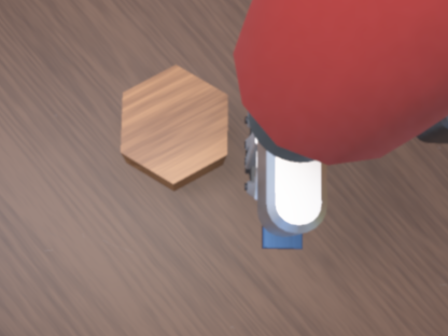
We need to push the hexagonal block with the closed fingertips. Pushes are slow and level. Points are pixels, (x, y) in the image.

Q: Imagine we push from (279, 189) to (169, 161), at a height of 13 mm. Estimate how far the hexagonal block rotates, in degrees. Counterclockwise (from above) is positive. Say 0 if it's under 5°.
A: -17
